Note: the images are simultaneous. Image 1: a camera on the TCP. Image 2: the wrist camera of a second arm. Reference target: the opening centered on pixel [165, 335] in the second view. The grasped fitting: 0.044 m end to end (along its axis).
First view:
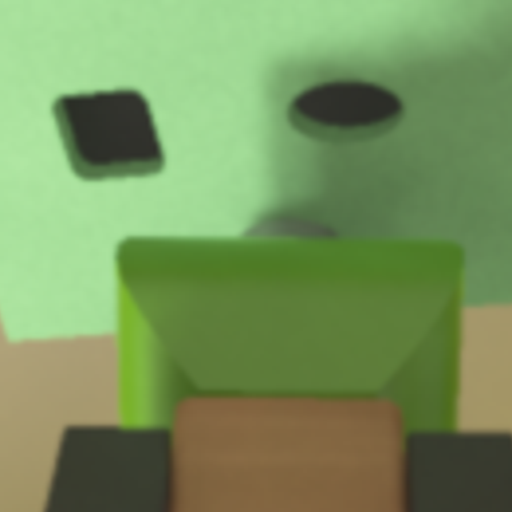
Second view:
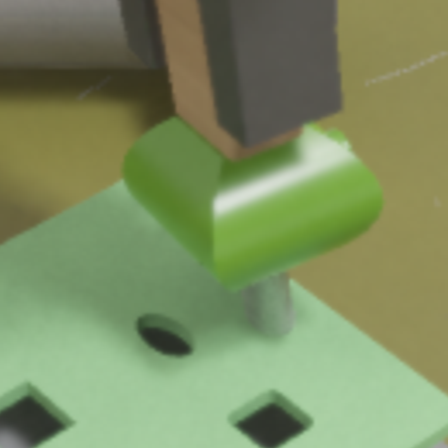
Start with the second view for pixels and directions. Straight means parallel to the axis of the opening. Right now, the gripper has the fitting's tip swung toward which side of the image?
Right

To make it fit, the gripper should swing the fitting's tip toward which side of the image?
Left

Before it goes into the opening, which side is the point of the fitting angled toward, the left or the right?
It's angled toward the right.

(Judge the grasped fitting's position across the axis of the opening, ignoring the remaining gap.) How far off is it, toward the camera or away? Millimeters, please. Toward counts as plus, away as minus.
-2.1 mm

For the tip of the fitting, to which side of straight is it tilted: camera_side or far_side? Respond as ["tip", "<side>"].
["tip", "camera_side"]

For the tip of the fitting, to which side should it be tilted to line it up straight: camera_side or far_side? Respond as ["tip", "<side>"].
["tip", "far_side"]

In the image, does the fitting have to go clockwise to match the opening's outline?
No.

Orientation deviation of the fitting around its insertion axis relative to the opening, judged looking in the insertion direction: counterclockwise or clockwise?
clockwise

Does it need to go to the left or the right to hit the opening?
left

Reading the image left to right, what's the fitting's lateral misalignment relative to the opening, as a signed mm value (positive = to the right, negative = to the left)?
+12.1 mm

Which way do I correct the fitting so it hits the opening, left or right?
left
